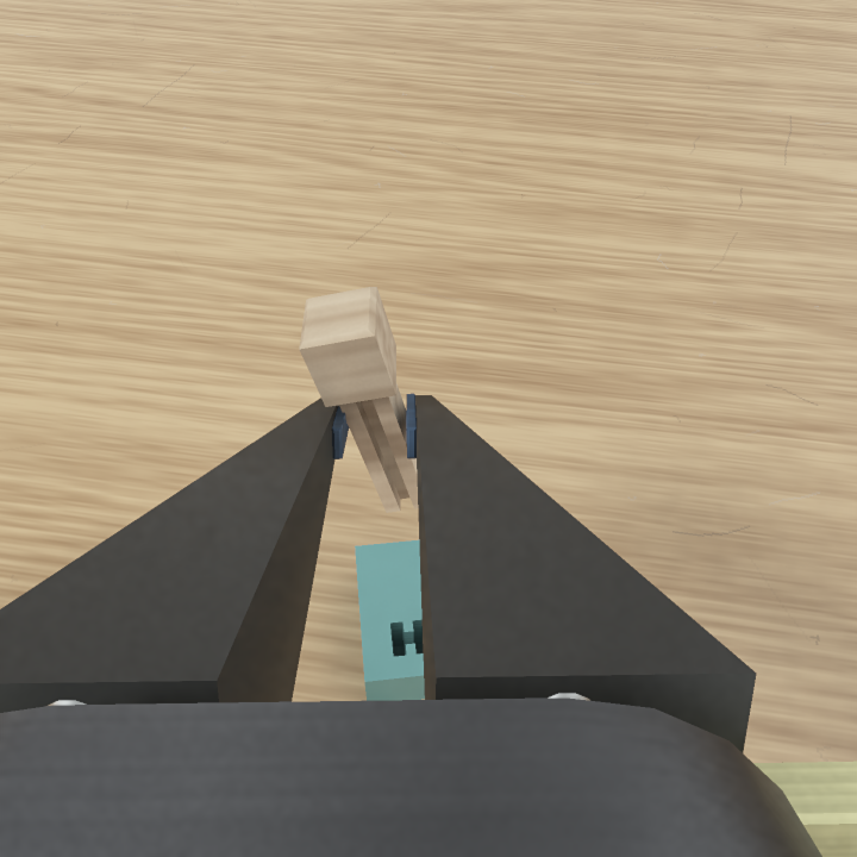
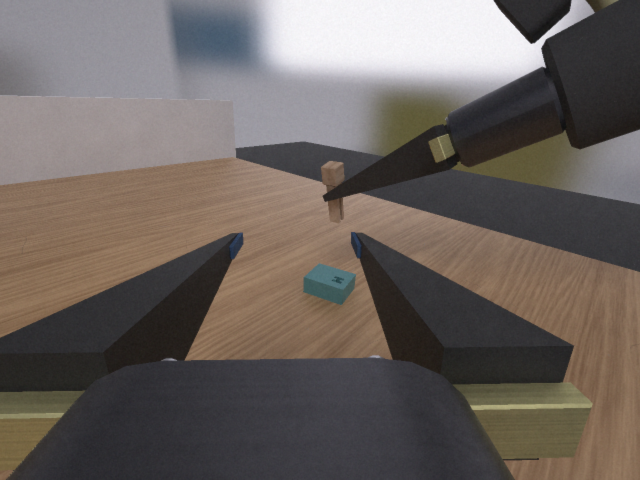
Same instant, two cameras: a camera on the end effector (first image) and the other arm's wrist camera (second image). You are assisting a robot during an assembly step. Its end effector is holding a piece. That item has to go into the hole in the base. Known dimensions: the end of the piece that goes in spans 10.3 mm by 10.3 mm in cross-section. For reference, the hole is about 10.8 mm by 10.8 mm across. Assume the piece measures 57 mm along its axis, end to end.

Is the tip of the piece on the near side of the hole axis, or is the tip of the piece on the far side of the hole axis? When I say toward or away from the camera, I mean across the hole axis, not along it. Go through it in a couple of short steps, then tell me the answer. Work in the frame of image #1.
Image #1: tip at x=407, y=492, hole at x=409, y=637
Image #2: tip at x=337, y=219, hole at x=338, y=279
Let g be the gap along the axis, d the offset away from image #1's camera, and s the offset to the right in image #1
s ≈ -0.6 mm
In image #1 it looks 33.8 mm out along the axis: 0.41 g + 0.91 d = 33.8
In image #2 it looks 58.1 mm out along the axis: 0.85 g + 0.24 d + 0.47 s = 58.1
Solving: g = 66.7 mm, d = 7.1 mm
=> far side
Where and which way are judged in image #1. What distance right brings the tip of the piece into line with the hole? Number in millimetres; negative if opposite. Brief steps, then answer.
Tip at x=407, y=492, hole at x=409, y=637
Gap along the axis ≈ 66.8 mm
Pushed straight in, it lands at x=407, y=616
Its miss has a component of 2.0 px left
Scale that way ≈ 3.27 px/mm
Offset = 2.0 / 3.27 = 0.6 mm
=> +0.6
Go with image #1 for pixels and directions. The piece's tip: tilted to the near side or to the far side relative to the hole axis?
near side
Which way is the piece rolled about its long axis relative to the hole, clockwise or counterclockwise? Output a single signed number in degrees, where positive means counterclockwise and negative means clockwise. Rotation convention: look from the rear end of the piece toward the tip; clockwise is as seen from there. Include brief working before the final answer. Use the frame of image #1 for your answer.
Across its tip, its midline runs from x=386, y=495 to x=428, y=489
Matched to the hole, that would run from x=386, y=497 to x=428, y=487
So it's rolled about 6° clockwise
=> -6
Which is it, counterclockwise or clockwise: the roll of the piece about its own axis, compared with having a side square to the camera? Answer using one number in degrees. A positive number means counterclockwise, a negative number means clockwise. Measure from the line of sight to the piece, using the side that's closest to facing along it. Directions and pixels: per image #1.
-17
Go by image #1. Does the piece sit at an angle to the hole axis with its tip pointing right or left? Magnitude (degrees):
right, 13°
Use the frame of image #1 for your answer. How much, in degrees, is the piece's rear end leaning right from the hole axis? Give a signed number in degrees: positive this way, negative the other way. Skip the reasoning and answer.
-13
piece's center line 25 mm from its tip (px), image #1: x=381, y=425
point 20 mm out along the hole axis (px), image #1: x=409, y=607
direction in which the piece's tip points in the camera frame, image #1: [0.21, 0.66, 0.72]
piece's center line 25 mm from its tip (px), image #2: x=335, y=197
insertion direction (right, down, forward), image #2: [-0.05, 0.90, 0.44]
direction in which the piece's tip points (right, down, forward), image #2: [0.11, 0.81, 0.58]
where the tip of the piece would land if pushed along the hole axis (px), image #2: x=332, y=278
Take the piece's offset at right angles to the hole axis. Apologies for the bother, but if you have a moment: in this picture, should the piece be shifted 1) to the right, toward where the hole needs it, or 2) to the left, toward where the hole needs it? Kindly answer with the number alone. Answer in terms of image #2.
1
